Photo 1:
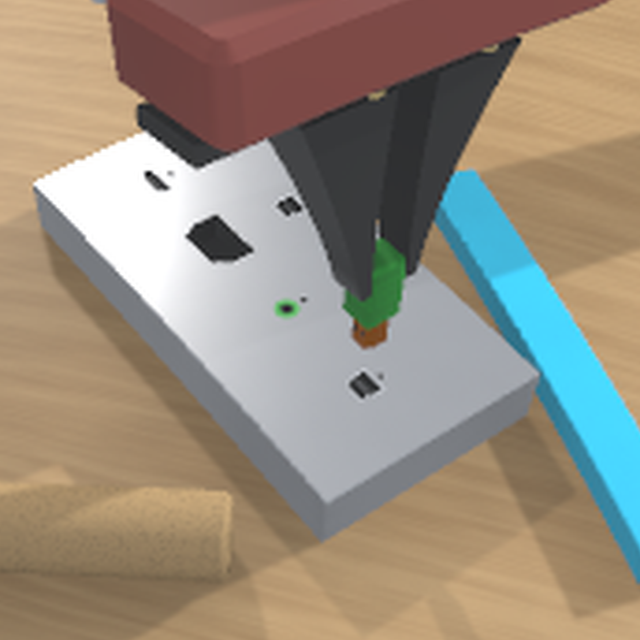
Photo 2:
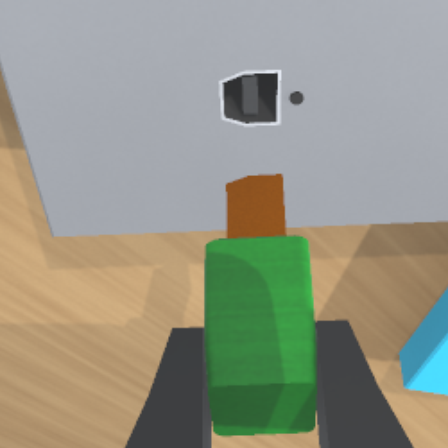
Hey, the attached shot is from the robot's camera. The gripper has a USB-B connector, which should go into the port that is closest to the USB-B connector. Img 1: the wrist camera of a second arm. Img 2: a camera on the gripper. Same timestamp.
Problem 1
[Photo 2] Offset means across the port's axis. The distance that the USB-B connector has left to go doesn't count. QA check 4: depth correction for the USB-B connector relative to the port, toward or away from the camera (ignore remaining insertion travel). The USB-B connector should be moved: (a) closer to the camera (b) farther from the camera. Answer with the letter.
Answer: b
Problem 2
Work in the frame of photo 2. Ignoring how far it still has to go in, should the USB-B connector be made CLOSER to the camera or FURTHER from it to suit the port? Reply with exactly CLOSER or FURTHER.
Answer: FURTHER
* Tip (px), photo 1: (367, 338)
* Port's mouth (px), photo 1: (363, 386)
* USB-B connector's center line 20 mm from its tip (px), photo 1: (373, 290)
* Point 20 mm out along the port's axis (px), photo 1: (369, 342)
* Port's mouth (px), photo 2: (250, 99)
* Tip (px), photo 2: (254, 197)
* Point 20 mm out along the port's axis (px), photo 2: (254, 197)
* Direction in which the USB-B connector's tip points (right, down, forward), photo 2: [-0.02, -0.86, 0.51]
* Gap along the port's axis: 20.9 mm
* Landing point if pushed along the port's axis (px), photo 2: (250, 92)
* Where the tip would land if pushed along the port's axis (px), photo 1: (361, 383)
